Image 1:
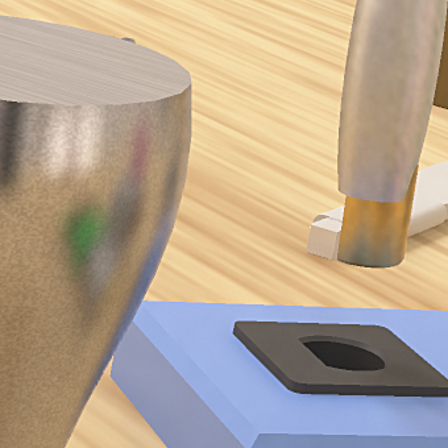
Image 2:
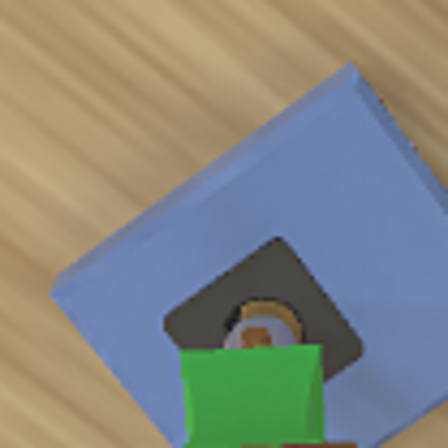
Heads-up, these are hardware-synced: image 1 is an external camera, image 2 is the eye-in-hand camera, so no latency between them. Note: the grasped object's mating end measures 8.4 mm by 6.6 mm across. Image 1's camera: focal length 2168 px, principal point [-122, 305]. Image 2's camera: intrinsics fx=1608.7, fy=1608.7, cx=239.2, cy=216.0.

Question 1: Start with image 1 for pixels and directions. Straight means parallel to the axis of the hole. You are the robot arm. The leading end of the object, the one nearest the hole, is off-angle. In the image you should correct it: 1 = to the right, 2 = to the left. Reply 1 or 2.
2
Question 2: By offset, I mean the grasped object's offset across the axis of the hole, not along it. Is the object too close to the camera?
No.
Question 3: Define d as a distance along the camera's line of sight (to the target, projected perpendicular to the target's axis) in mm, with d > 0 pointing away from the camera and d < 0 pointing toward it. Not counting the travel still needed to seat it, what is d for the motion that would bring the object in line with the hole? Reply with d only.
-3.9
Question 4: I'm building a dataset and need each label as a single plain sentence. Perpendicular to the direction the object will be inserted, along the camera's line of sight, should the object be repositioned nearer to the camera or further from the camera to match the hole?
It should be repositioned nearer to the camera.
